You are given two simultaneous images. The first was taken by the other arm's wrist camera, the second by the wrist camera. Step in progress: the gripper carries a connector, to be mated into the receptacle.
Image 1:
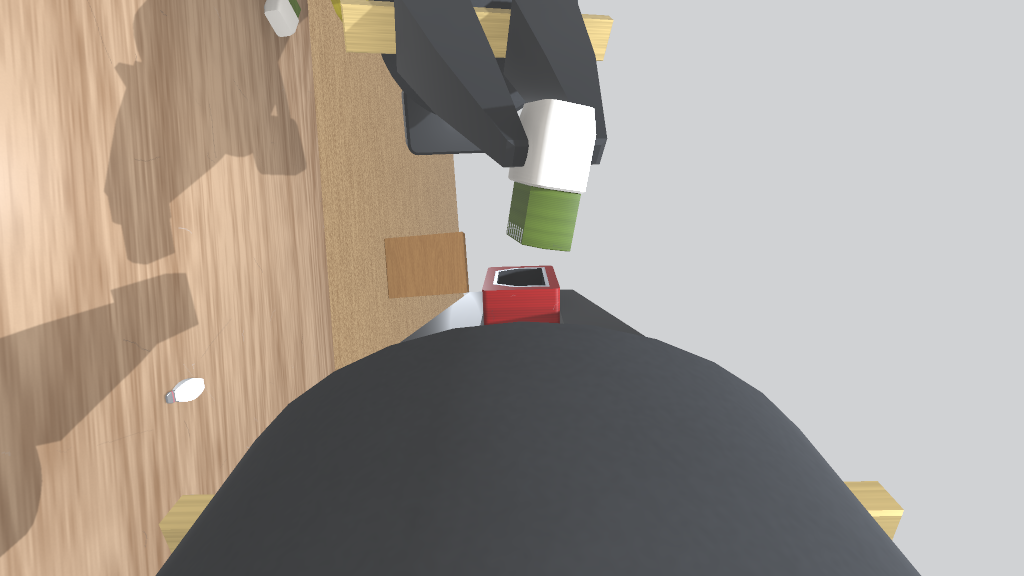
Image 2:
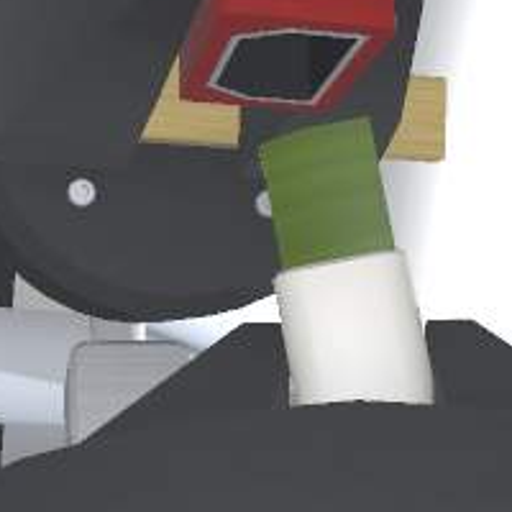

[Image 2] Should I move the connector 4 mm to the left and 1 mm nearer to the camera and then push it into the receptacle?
No. Swing the connector's rear end 10° to the left and 3° nearer to the camera, pivoting on its tip. Twist it 17° clockwise, as seen from its rear end. Then make that move, and slide it straight in.
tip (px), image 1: (534, 241)
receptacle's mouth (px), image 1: (520, 276)
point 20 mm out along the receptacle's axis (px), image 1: (518, 205)
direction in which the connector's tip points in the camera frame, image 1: [-0.16, 0.95, 0.26]
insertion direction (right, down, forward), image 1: [0.03, 0.97, 0.26]
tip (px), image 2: (315, 149)
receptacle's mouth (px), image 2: (279, 67)
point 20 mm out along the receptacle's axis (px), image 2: (281, 231)
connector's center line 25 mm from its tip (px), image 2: (356, 355)
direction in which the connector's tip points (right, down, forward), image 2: [-0.19, -0.98, 0.10]
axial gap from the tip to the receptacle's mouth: 10 mm
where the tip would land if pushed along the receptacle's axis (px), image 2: (314, 69)
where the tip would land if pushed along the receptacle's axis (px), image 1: (535, 276)
